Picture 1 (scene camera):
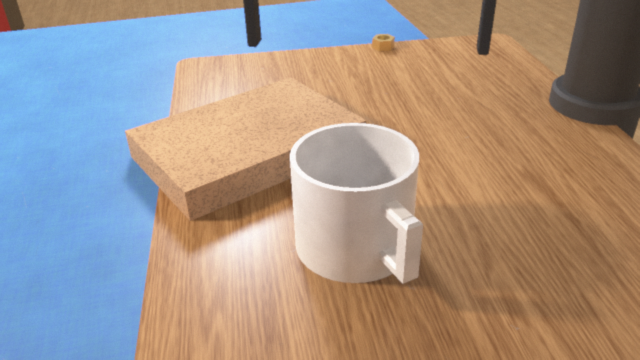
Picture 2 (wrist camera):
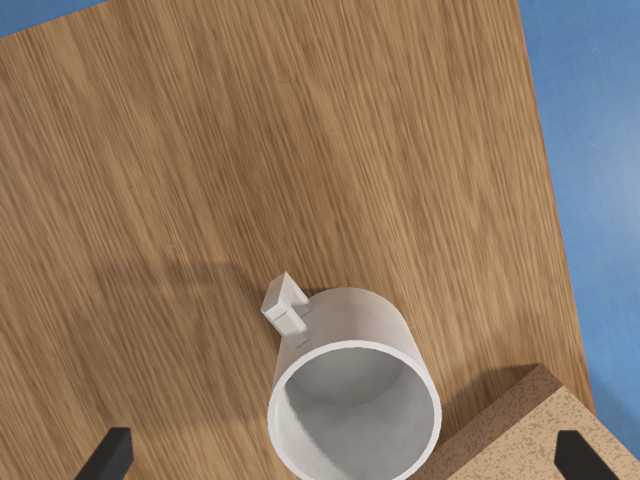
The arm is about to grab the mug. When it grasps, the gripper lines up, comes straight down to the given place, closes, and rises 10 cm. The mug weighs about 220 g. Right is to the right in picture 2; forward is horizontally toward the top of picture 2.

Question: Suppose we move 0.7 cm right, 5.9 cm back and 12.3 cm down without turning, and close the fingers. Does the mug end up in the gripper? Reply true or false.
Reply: true

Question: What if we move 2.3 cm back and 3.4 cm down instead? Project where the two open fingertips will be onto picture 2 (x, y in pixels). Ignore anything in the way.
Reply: [180, 436] and [495, 438]
